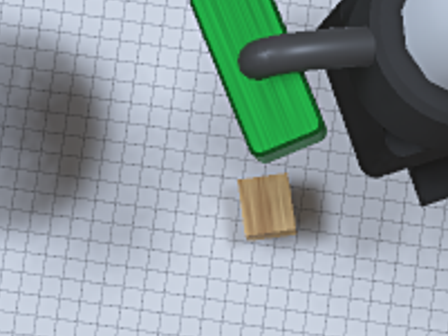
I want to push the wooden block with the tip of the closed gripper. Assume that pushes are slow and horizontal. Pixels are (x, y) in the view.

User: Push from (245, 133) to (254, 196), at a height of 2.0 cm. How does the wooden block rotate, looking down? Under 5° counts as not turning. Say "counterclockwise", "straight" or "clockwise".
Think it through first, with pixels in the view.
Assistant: In the view, it goes mostly down.
The center of mass is at (267, 207).
The push's line passes left of the center of mass.
Pushing down, left of the center of mass, turns it counterclockwise.
Answer: counterclockwise
